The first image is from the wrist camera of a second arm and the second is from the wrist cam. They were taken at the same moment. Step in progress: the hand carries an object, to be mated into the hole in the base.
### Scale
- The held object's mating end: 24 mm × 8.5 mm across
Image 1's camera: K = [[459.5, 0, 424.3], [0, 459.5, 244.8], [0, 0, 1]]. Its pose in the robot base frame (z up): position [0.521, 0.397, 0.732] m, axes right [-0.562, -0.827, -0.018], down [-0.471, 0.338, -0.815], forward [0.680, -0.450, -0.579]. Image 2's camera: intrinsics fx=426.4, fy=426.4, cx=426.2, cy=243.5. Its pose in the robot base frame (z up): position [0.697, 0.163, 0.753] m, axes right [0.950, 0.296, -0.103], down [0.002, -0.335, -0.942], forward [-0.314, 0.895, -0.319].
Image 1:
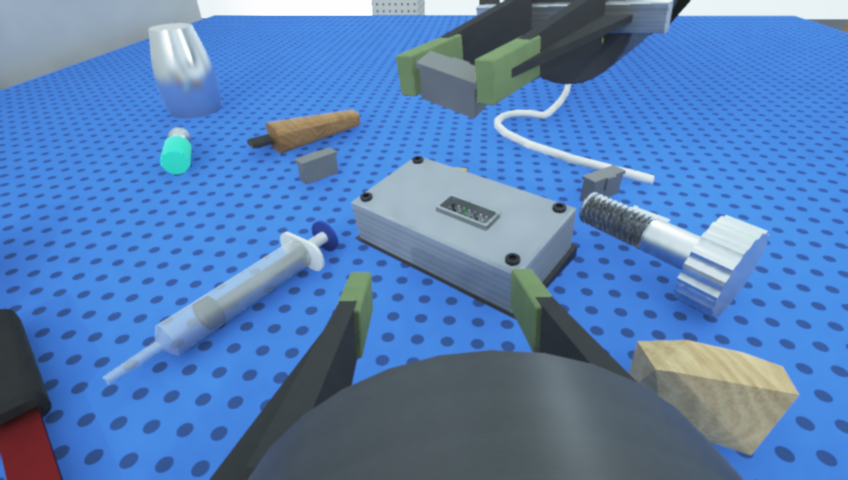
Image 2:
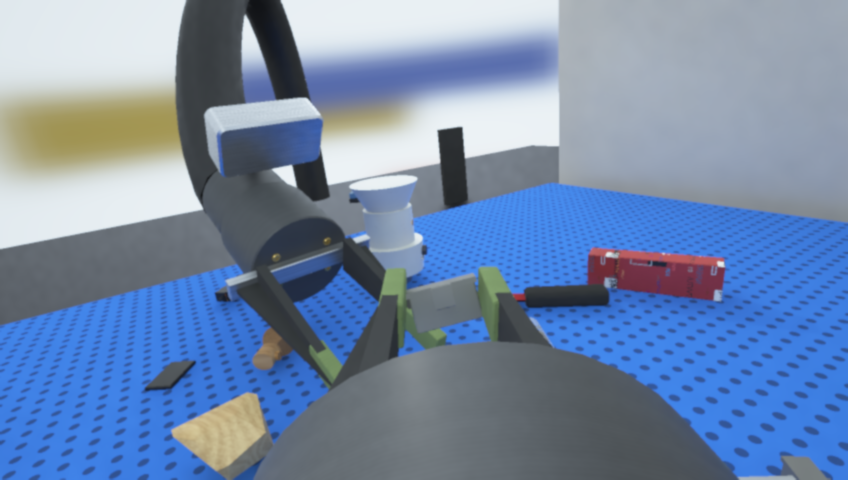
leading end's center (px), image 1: [453, 102]
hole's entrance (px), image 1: [467, 209]
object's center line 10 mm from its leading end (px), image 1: [452, 79]
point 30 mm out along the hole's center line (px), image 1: [464, 148]
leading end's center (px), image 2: [450, 322]
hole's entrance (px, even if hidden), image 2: [452, 445]
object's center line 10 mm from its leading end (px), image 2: [443, 296]
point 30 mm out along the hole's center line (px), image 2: [445, 373]
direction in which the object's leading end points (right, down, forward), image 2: [0.25, 0.97, 0.06]
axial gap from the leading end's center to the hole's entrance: 48.9 mm
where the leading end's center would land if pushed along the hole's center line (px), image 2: [461, 442]
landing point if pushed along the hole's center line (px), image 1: [459, 207]
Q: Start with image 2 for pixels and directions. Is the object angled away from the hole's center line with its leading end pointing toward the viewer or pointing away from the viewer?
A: toward
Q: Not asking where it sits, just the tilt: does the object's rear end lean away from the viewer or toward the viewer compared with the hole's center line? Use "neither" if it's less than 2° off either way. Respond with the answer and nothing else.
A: away
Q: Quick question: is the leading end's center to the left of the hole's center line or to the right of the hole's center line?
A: right
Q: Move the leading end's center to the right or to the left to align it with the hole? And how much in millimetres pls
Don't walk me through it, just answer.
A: left, 3.5 mm
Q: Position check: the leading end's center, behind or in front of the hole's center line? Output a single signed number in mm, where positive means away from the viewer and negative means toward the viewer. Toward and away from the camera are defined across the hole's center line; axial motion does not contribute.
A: 1.0
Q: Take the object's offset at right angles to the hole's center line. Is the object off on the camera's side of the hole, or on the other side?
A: the other side
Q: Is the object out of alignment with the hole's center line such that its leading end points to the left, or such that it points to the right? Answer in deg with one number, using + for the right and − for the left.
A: 9
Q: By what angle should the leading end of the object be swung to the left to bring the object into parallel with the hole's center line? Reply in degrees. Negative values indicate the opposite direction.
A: 9
